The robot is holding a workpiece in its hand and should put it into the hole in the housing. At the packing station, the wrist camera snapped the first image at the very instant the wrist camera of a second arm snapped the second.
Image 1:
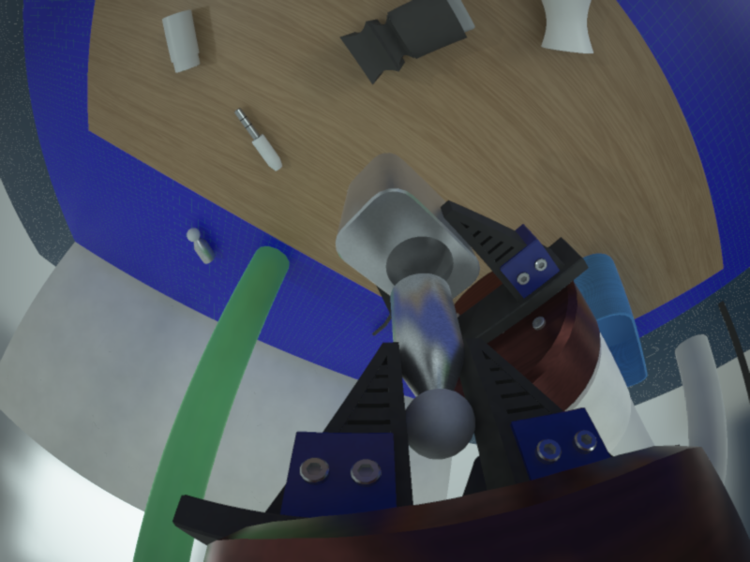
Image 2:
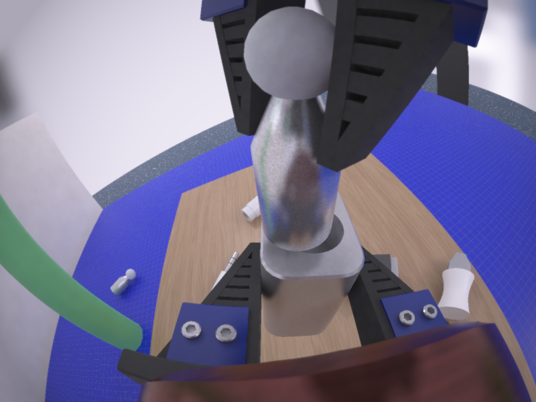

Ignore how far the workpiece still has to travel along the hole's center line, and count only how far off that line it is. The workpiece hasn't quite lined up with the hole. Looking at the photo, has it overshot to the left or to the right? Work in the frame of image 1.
It has overshot to the left.
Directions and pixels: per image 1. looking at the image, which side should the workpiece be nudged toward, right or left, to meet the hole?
right
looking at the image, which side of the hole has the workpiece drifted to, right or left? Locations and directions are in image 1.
left
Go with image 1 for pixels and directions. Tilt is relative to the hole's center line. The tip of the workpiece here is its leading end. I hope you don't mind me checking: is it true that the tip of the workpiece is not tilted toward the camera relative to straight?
No
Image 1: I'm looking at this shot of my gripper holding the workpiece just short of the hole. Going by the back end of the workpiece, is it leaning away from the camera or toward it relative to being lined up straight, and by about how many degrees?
Away from the camera, 7°
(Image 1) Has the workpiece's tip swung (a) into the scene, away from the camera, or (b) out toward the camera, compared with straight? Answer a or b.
b
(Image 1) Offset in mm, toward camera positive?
-6.5 mm
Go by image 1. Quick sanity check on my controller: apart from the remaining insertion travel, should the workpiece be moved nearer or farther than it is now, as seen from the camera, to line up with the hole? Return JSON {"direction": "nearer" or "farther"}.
{"direction": "nearer"}
